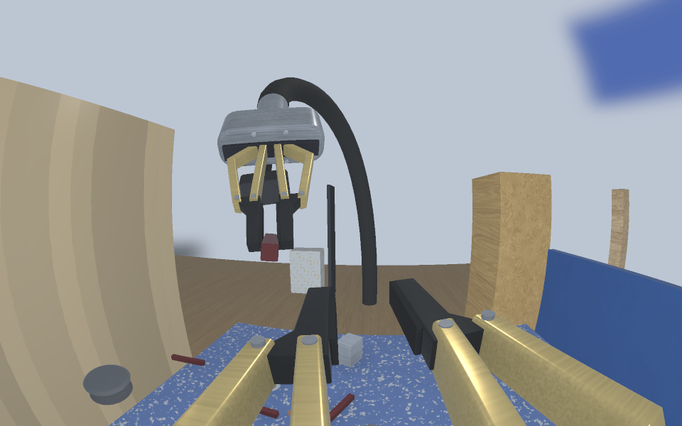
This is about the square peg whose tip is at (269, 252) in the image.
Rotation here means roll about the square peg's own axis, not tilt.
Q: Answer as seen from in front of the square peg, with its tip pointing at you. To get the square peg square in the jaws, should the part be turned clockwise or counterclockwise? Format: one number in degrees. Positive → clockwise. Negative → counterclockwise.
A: -8
